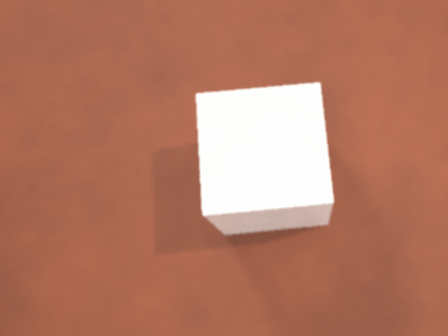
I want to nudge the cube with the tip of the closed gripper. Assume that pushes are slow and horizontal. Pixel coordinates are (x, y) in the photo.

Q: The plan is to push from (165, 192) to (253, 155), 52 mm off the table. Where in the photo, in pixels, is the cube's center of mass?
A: (268, 165)

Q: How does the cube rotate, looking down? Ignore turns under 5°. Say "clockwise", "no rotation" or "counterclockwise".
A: no rotation
